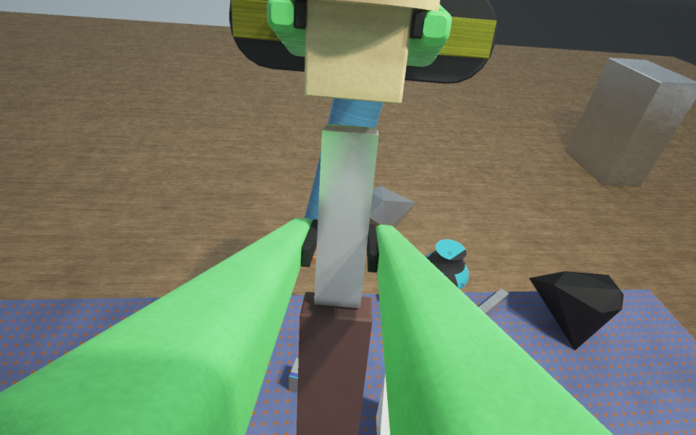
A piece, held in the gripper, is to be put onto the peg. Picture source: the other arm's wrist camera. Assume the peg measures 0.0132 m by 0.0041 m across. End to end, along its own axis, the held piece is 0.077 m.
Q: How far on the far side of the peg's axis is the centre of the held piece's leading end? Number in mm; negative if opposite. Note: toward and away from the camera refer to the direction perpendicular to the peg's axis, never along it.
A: 0.0
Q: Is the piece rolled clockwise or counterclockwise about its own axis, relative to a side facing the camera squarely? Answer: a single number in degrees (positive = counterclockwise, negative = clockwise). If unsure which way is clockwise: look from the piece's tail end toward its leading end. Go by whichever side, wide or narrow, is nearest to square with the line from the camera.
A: -1
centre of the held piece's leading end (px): (353, 96)
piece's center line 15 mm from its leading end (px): (358, 23)
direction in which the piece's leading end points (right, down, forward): [-0.08, 0.91, 0.41]
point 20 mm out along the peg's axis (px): (358, 33)
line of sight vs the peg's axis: 78 degrees
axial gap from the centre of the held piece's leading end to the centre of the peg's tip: 7.0 mm
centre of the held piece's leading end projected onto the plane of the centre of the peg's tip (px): (351, 126)
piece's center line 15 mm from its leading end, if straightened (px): (358, 23)
